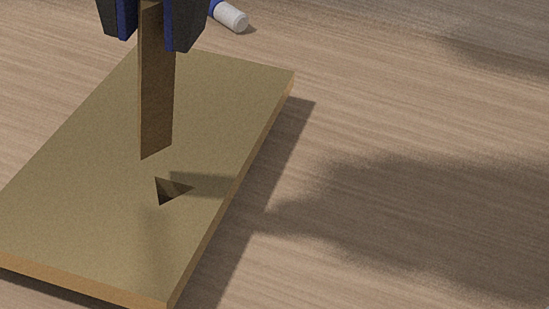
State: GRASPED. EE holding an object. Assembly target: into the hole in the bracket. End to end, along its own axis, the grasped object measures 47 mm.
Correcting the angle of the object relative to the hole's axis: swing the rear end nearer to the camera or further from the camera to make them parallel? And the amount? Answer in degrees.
Further, 8.3 degrees
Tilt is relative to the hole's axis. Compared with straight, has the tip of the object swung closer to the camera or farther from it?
farther
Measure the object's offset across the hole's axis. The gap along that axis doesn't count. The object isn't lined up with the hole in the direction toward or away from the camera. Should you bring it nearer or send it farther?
Nearer
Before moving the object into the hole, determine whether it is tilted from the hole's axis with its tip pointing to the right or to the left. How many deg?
Left, 1.4 degrees
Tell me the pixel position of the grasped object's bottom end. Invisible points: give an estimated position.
(149,146)
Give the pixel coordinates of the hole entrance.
(169,189)
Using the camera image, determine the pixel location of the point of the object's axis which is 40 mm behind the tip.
(152,21)
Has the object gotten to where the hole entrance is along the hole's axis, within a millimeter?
No
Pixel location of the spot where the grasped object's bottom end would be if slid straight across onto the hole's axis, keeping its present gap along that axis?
(170,152)
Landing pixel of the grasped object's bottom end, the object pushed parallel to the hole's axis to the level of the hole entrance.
(150,182)
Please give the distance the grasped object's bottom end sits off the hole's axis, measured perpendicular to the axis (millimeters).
6 mm
